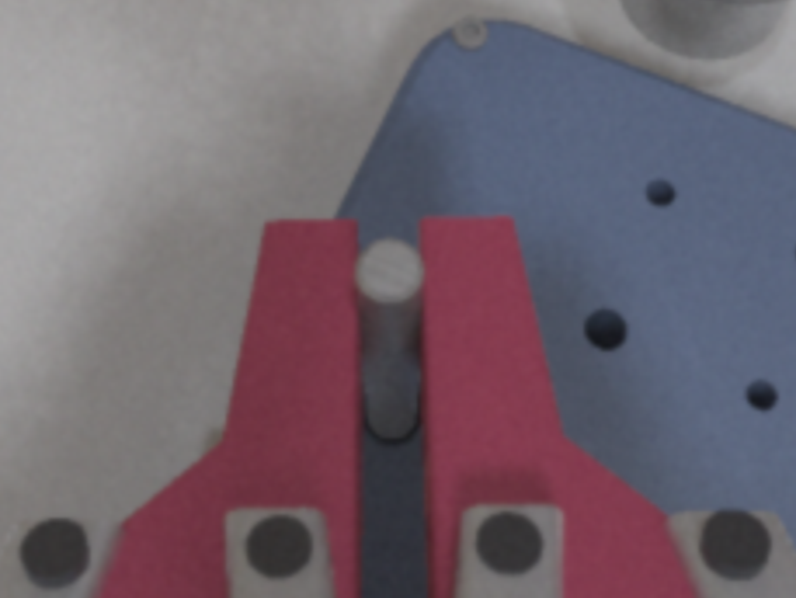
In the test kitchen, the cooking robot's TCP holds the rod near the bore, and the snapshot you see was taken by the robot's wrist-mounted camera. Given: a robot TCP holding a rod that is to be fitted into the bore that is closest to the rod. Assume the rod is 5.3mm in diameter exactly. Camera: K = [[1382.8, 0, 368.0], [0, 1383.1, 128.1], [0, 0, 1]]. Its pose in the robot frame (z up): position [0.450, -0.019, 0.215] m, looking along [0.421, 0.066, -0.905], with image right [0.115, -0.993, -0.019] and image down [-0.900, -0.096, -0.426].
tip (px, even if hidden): (391,415)
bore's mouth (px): (392,409)
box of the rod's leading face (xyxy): [372, 396, 411, 435]
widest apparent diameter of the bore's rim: 64 px
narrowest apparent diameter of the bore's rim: 63 px
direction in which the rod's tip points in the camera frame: [0.02, 0.43, 0.90]
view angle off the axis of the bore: 14 degrees
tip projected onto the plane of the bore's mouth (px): (391,416)

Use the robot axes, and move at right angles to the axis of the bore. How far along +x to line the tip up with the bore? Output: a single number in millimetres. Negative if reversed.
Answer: 1

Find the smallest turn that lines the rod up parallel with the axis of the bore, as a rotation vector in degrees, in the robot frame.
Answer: [0, 0, 0]

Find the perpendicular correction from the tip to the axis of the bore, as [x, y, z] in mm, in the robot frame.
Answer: [0.7, 0.1, 0.0]
